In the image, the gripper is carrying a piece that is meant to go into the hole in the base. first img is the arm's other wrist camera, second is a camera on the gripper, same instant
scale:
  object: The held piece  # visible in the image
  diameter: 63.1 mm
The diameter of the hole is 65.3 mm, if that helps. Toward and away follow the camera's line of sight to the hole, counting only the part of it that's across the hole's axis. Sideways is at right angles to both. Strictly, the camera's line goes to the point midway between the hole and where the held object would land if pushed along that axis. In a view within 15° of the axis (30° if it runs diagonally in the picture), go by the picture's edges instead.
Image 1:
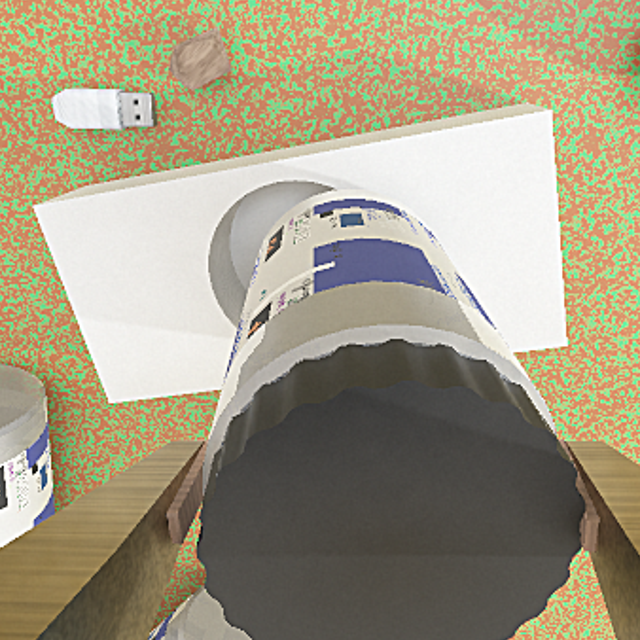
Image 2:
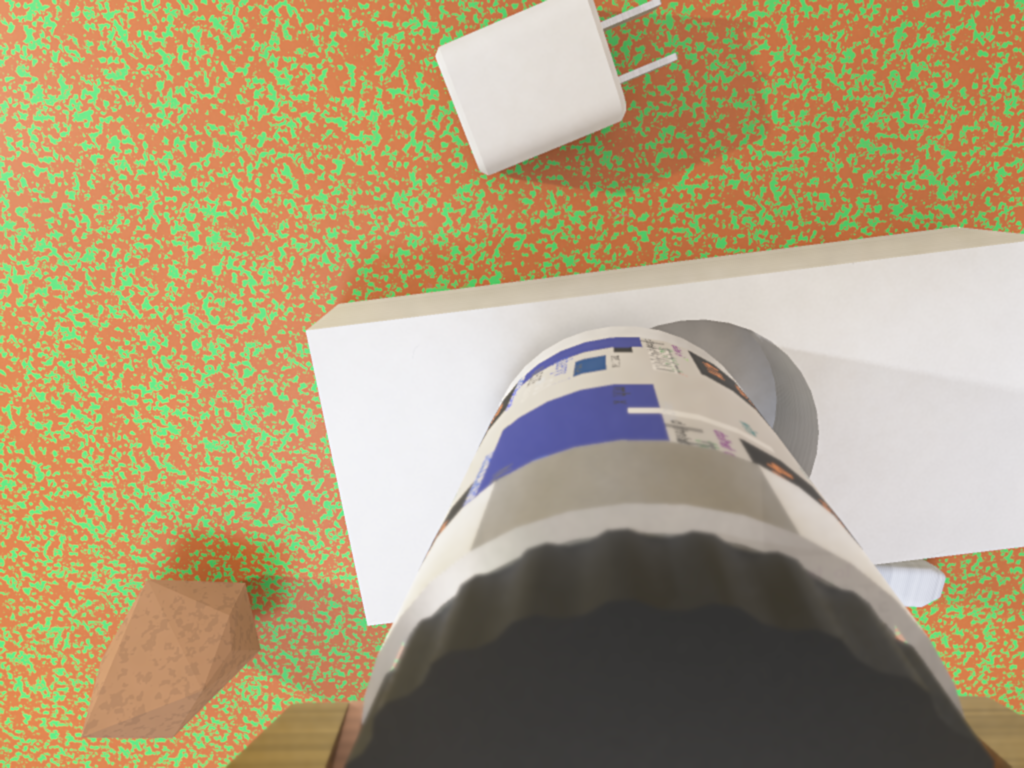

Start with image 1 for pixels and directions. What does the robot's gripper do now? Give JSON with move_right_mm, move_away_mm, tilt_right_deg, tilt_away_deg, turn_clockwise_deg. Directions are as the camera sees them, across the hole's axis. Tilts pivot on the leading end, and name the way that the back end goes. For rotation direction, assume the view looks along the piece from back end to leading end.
{"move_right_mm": -16.6, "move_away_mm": 6.3, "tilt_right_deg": -8, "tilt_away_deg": 2, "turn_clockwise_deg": 0}
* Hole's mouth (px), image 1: (300, 273)
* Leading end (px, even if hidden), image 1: (349, 280)
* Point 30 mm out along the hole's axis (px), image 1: (283, 308)
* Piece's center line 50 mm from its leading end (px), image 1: (361, 352)
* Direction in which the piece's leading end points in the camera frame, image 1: [-0.06, -0.38, 0.92]
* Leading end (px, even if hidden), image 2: (621, 454)
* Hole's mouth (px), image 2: (688, 448)
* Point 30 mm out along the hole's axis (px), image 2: (726, 502)
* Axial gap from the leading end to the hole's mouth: 0.56 cm
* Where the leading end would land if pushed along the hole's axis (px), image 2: (617, 445)
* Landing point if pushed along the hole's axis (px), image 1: (350, 274)

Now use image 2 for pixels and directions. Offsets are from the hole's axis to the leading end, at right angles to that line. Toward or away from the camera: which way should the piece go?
Away from the camera

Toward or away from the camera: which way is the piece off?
Toward the camera

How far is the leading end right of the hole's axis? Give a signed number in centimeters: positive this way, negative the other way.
-1.47
